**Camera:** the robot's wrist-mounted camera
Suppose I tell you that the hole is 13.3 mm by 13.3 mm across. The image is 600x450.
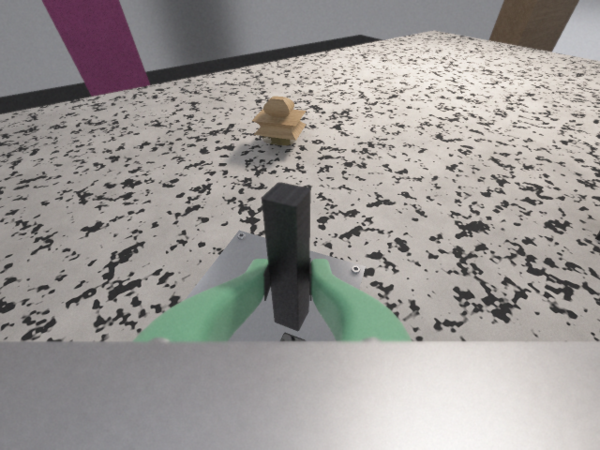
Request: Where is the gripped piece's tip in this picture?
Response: x=292, y=315
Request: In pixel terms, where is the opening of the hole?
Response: x=290, y=347
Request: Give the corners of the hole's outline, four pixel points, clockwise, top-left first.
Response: x=284, y=331, x=306, y=340, x=297, y=364, x=273, y=355
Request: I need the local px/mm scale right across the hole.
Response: 1.9
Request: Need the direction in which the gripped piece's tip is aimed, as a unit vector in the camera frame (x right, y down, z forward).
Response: [0.00, 0.81, 0.59]
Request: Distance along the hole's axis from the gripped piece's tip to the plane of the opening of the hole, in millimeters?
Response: 27 mm
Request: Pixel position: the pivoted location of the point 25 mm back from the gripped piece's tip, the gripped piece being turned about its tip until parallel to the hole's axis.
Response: x=289, y=286
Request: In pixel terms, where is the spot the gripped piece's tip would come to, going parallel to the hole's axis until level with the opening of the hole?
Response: x=294, y=340
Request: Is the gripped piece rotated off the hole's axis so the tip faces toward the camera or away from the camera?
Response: toward
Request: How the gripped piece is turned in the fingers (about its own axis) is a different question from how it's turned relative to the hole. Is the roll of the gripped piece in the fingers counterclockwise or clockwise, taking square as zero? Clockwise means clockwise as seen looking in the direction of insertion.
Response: clockwise
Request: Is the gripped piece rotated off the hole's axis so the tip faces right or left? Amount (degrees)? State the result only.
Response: 1 deg left
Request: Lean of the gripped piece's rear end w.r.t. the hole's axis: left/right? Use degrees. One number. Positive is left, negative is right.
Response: -1
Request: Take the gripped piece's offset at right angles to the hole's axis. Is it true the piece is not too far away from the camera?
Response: No
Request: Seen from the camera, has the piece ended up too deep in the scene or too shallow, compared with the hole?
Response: Too deep
